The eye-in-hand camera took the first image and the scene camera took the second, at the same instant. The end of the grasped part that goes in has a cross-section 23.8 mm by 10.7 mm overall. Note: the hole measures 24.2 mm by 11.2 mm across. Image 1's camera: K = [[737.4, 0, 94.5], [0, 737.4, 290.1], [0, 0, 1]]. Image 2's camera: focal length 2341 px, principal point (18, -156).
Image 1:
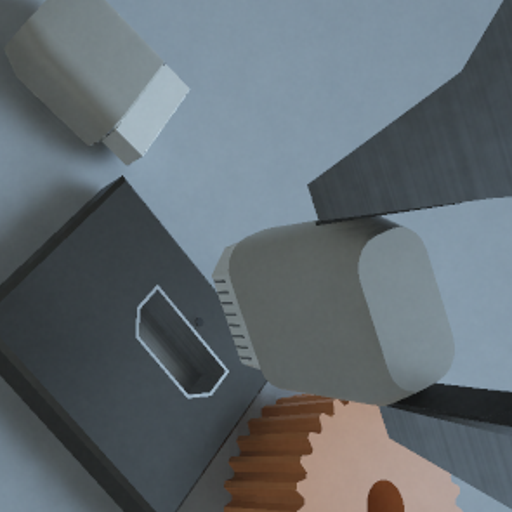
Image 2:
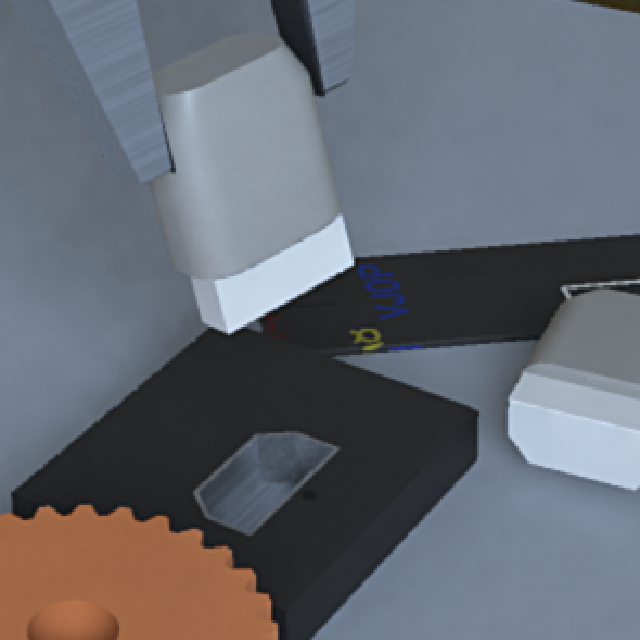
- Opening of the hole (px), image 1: (178, 347)
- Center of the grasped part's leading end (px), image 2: (270, 290)
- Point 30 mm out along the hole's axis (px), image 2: (258, 303)
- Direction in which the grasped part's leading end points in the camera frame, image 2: [0.25, 0.94, 0.24]
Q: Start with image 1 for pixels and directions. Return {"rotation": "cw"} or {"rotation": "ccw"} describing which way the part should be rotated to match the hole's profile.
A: {"rotation": "ccw"}
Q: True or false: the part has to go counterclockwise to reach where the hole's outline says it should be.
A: True.
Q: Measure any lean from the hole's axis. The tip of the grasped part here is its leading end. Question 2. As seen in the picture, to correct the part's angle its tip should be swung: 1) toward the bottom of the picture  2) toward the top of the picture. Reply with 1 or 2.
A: 1
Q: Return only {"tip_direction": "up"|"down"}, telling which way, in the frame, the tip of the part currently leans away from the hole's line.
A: {"tip_direction": "up"}
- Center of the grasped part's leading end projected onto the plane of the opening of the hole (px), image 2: (272, 455)
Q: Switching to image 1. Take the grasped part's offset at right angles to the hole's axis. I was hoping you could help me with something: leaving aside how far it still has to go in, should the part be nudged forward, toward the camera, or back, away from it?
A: back
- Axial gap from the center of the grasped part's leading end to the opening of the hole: 29 mm
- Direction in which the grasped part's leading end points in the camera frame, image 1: [-0.37, 0.02, 0.93]
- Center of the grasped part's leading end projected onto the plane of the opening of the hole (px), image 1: (158, 333)
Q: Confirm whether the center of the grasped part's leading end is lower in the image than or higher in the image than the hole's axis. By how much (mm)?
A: Higher, 4 mm
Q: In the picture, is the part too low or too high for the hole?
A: It's too high in the picture.
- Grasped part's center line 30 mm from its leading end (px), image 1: (370, 309)
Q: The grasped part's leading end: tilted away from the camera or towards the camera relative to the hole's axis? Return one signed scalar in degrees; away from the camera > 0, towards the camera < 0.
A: 10.2
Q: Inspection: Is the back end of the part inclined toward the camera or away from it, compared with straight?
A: The back end is inclined 10.2° toward the camera.
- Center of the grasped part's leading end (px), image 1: (250, 308)
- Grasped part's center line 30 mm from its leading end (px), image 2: (223, 105)
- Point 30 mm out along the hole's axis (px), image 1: (276, 325)
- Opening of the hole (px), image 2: (260, 476)
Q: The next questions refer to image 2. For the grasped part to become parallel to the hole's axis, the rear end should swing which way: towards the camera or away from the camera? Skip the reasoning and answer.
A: Towards
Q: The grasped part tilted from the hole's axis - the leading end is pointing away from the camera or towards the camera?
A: Towards
